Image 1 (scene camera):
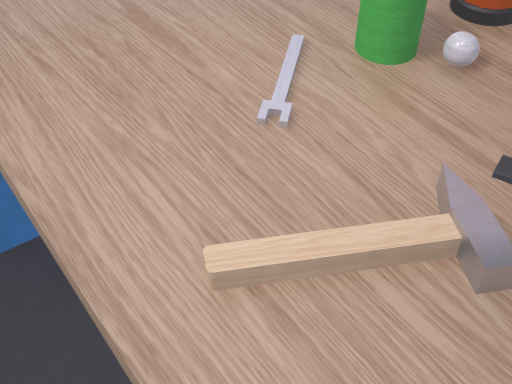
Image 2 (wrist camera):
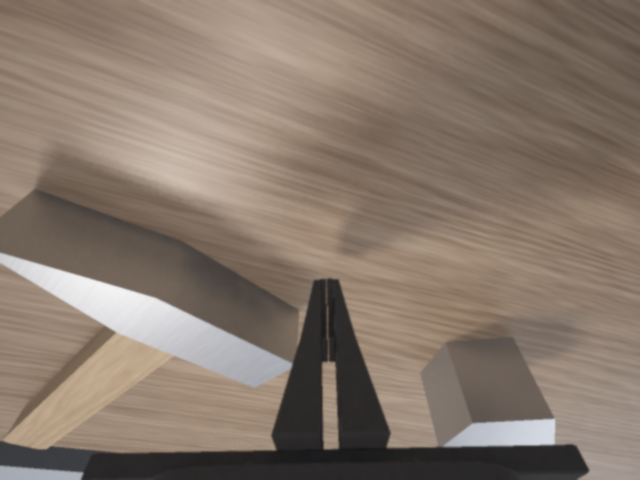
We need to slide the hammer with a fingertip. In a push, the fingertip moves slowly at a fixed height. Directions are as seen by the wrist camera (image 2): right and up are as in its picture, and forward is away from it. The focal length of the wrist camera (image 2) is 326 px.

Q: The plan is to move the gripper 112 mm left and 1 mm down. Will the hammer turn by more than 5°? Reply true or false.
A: true

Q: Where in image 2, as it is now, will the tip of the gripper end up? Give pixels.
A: (53, 293)

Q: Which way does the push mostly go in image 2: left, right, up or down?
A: left

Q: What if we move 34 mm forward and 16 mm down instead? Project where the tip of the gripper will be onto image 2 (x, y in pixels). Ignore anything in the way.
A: (325, 311)
